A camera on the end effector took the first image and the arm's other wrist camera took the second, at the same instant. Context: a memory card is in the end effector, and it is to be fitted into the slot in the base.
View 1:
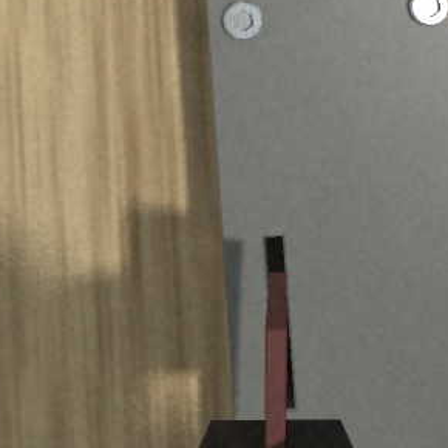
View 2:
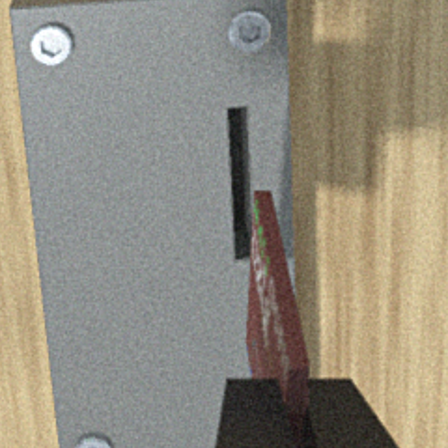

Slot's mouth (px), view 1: (279, 323)
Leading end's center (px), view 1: (278, 371)
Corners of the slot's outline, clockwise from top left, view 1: (263, 238), (282, 236), (295, 409), (276, 411)
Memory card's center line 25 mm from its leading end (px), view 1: (276, 436)
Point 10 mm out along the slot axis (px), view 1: (279, 349)
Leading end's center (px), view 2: (257, 267)
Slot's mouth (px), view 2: (241, 185)
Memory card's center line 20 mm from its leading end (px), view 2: (277, 375)
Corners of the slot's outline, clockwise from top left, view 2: (227, 108), (247, 107), (253, 259), (235, 260)
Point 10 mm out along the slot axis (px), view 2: (247, 217)
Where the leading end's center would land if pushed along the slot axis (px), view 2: (241, 195)
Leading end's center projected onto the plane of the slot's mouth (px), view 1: (278, 313)
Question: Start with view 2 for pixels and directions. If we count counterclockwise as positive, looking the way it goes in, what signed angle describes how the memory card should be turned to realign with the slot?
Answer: 4°
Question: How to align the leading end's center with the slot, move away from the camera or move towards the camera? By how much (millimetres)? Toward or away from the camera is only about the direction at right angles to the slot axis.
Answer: Towards, 1.5 mm
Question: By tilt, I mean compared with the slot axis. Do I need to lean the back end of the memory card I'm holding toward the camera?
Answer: Yes.
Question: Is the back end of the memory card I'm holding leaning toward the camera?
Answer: No.
